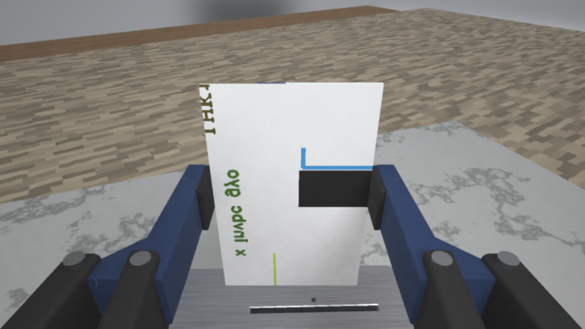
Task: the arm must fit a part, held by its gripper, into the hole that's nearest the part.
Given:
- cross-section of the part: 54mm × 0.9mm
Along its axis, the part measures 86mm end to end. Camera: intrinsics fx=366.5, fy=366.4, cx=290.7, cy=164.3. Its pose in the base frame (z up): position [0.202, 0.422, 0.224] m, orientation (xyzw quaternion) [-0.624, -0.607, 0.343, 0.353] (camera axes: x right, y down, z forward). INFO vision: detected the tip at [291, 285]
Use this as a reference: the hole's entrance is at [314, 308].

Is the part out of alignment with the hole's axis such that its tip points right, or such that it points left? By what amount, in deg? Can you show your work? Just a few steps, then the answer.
Tip at [291, 285]
50 mm back along its center line: [291, 184]
If it were straight, that would be at [291, 184]
The difference has a component of 0.0 px right
At about 2.91 px/mm, that's 0.0 / 2.91 = 0.0 mm
Its tail end leans asin(0.0 / 50) = 0° that way
Answer: 0 degrees
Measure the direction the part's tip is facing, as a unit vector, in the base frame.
[0.00, 0.00, -1.00]
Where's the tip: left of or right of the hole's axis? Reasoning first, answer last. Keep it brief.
Tip at [291, 285], hole at [314, 308]
Gap along the axis ≈ 15.2 mm
Pushed straight in, it lands at [291, 309]
Its miss has a component of 23.2 px left
Scale that way ≈ 2.3 px/mm
Offset = 23.2 / 2.3 = 10.1 mm
Answer: Left
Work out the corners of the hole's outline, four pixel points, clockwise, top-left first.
[250, 307], [377, 304], [379, 310], [249, 313]
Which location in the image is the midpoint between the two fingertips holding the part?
[291, 184]
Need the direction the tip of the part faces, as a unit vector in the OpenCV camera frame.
[0.00, 0.86, 0.52]
